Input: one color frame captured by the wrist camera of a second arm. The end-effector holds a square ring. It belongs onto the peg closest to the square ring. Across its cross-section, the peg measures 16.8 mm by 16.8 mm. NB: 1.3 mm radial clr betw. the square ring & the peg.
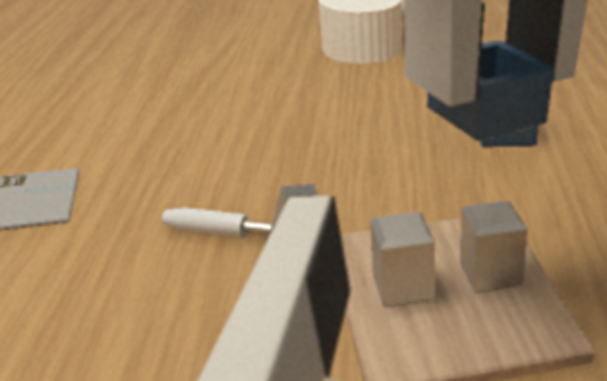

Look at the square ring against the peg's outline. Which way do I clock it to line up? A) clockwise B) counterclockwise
A
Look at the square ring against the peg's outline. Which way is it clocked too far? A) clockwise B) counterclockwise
B
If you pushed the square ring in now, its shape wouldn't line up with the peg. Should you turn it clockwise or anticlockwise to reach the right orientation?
Turn it clockwise.
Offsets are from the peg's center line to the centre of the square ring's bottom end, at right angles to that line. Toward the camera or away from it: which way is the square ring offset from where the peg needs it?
Toward
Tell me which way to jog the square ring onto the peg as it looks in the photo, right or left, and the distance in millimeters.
Right, 3.8 millimeters
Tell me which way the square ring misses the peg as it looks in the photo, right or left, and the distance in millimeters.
Left, 3.8 millimeters
